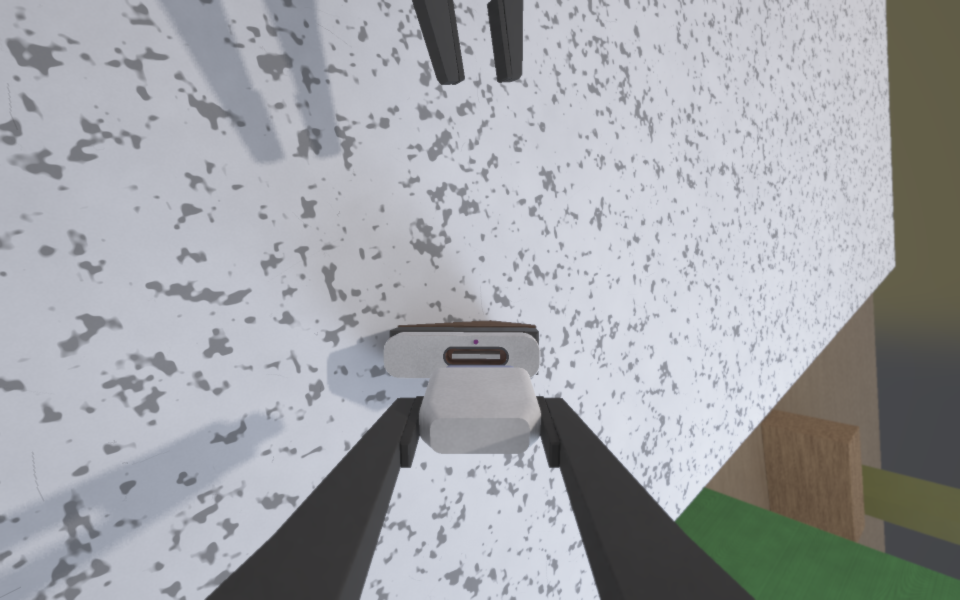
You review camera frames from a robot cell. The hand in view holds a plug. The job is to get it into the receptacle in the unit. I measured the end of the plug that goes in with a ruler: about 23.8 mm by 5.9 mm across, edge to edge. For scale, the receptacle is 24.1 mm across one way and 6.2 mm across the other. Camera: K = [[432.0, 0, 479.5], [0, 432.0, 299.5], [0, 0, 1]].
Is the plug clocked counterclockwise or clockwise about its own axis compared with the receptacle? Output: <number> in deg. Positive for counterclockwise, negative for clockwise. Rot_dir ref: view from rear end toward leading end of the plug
0
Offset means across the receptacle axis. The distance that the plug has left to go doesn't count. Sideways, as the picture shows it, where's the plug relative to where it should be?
Too far right
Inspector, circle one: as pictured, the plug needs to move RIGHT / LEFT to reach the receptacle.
Left
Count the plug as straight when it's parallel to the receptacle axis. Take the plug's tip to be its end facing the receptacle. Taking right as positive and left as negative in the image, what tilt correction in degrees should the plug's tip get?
2°
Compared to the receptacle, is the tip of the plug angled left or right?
Left.
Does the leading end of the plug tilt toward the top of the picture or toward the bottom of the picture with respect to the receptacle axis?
Up
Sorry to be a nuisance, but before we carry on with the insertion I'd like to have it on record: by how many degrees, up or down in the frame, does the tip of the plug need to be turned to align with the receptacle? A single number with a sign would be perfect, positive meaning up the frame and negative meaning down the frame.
-9°
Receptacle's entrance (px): (475, 356)
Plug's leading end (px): (480, 373)
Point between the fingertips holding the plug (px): (479, 406)
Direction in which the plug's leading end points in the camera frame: [0.00, -0.19, 0.98]
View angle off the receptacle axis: 10 degrees
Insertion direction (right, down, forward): [0.04, -0.03, 1.00]
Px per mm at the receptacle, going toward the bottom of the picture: 2.5
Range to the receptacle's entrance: 17.1 cm
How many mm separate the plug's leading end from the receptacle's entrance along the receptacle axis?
Hard to tell from nearly end-on: roughly 27 to 45 mm. A look from the side would help.
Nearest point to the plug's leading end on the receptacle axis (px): (471, 372)
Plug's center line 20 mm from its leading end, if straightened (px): (477, 388)
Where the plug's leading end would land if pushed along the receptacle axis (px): (483, 357)
